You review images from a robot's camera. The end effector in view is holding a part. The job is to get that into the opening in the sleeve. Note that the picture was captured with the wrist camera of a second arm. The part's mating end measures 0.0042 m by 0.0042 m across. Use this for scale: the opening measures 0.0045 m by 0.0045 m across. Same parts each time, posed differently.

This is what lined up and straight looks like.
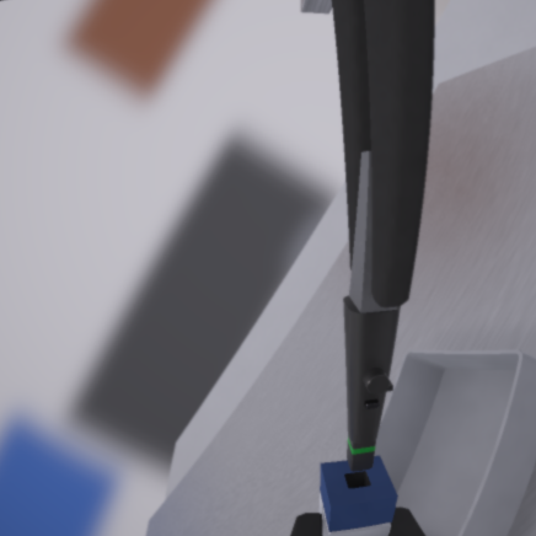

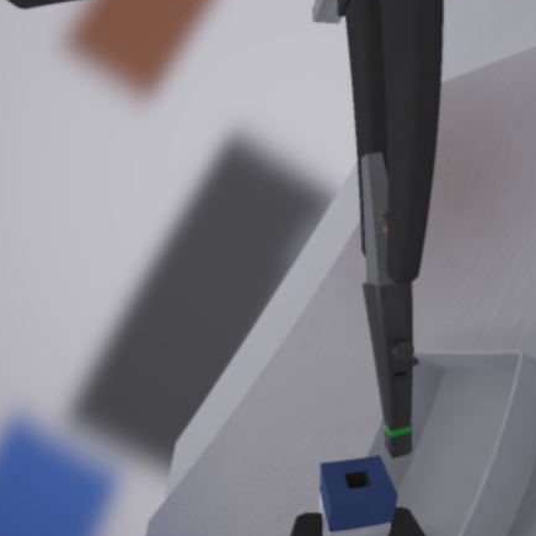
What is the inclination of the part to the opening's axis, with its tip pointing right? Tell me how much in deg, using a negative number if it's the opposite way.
9
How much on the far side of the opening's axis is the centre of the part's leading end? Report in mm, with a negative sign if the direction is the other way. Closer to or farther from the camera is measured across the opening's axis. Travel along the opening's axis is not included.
3.1
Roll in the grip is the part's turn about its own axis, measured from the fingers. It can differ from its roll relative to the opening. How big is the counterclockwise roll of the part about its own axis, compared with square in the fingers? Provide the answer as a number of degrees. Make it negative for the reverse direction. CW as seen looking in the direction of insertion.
0
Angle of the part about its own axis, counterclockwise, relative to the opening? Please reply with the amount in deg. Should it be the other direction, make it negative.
0
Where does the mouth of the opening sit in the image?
(357, 479)
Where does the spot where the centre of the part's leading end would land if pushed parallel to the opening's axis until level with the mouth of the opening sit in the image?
(395, 472)
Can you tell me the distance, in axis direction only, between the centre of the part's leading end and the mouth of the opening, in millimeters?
6.1 mm

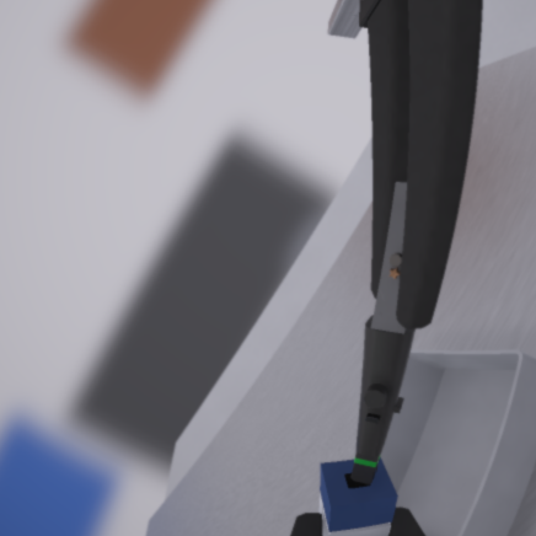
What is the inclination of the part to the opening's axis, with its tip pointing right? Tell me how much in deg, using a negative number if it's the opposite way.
-4
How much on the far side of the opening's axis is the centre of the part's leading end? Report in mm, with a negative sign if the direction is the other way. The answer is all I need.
0.5
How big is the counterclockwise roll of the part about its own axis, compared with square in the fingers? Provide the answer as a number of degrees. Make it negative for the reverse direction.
-30
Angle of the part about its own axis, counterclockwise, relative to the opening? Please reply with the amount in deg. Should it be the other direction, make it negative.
-30
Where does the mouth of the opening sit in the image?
(357, 479)
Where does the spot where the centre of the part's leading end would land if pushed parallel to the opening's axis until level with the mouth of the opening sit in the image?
(363, 478)
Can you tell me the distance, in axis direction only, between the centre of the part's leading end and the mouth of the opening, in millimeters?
0.3 mm

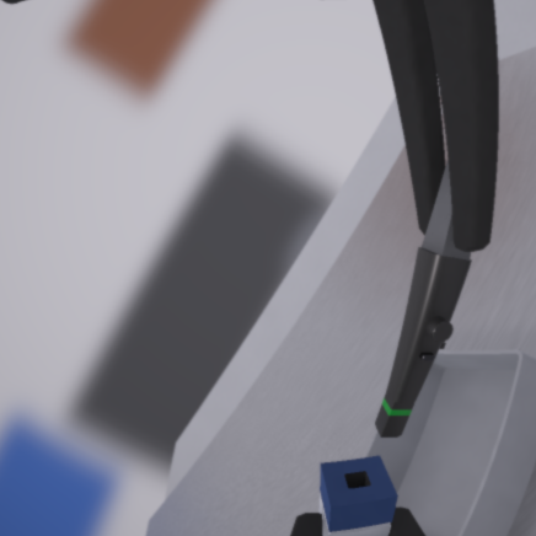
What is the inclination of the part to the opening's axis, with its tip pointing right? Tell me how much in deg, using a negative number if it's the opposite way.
-12
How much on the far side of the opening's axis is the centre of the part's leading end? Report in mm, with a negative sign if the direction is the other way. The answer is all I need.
2.2
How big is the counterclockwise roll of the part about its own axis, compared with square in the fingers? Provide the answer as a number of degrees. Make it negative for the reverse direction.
0
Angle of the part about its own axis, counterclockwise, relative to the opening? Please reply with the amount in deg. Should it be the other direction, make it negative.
0
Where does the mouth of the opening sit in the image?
(357, 479)
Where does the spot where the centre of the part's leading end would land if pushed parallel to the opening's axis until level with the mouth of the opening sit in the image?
(380, 473)
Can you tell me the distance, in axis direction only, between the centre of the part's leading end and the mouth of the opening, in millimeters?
12.1 mm

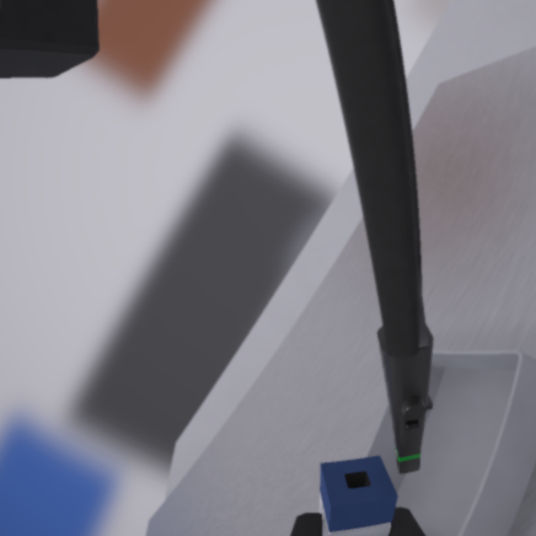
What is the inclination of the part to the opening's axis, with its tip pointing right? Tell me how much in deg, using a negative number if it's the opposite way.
7
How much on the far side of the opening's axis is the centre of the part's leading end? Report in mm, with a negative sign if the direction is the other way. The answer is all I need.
4.5
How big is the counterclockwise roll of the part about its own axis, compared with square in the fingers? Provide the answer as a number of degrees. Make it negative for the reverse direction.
17
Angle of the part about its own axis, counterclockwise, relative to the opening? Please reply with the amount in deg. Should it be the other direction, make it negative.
-8
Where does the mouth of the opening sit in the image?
(357, 479)
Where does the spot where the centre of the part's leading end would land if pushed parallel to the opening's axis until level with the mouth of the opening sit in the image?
(407, 468)
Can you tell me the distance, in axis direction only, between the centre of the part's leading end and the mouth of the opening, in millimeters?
0.6 mm

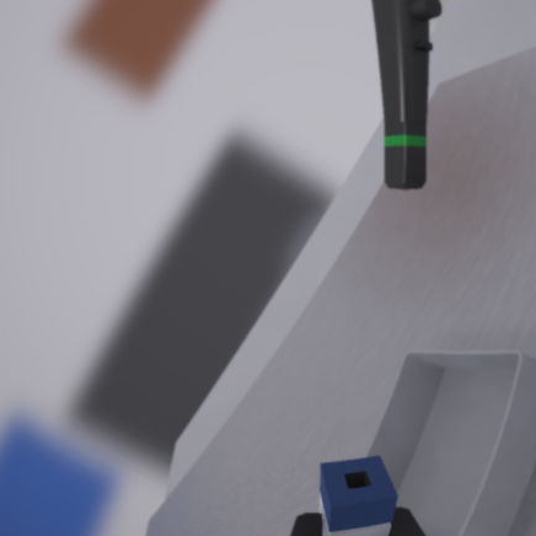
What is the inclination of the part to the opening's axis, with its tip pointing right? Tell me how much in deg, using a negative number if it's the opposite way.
-1
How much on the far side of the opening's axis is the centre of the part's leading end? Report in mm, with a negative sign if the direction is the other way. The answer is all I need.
-3.5
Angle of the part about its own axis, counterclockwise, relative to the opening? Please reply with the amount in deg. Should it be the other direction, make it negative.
23
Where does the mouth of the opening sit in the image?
(357, 479)
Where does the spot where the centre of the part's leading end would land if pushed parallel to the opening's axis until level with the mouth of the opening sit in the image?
(378, 493)
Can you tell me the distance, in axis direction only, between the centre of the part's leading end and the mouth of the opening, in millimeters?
56.9 mm

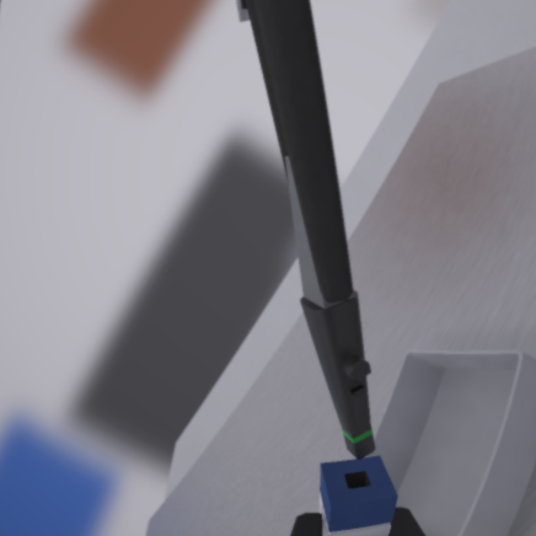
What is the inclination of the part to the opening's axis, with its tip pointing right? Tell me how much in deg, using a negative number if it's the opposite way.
11
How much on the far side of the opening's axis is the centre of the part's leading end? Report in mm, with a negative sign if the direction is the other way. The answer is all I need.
2.9
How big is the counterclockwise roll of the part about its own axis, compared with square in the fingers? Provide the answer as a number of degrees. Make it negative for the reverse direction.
18
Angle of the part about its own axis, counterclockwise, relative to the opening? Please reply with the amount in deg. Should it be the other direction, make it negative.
18
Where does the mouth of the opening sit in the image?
(357, 479)
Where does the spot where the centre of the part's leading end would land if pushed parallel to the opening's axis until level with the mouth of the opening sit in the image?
(359, 470)
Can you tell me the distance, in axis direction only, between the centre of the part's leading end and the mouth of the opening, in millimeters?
5.7 mm

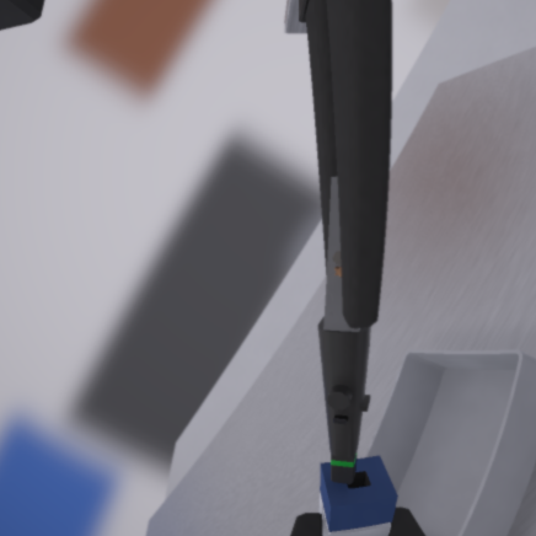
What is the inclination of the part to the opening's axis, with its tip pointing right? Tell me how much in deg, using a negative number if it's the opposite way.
2
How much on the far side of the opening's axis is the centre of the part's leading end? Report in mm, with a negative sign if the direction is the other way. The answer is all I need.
-0.6
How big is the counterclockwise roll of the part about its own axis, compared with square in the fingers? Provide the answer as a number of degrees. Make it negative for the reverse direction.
-22
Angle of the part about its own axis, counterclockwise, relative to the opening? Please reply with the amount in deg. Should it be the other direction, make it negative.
-22
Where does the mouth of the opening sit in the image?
(357, 479)
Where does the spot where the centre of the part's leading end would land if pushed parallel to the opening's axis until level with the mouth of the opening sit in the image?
(343, 481)
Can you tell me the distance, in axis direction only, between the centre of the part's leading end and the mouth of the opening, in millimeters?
1.2 mm
